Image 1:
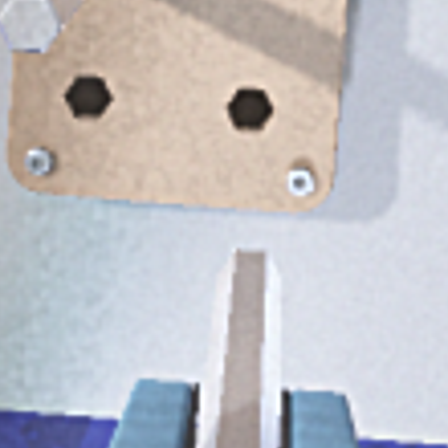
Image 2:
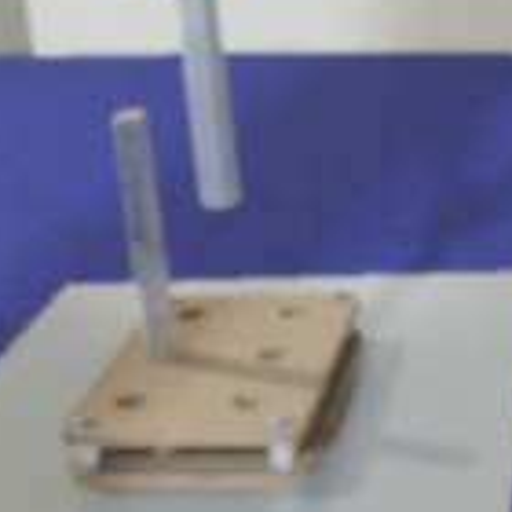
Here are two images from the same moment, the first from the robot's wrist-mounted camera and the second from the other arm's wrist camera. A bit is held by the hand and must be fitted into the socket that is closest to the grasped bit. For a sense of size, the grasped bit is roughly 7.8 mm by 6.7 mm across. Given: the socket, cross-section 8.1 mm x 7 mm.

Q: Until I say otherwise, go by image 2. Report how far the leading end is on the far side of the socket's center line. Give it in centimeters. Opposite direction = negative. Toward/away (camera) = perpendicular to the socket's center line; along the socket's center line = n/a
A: -0.7
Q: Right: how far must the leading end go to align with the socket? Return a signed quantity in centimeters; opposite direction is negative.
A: 0.0
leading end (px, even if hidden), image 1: (249, 275)
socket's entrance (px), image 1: (250, 110)
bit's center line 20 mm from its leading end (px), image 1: (244, 355)
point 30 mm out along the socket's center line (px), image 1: (244, 176)
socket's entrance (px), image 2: (248, 400)
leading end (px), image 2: (221, 202)
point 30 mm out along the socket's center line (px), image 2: (230, 263)
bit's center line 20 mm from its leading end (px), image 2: (208, 101)
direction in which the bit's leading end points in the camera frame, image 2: [0.07, 0.93, 0.37]
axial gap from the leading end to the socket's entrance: 4.5 cm
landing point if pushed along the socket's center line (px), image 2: (247, 414)
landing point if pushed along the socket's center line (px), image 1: (256, 154)
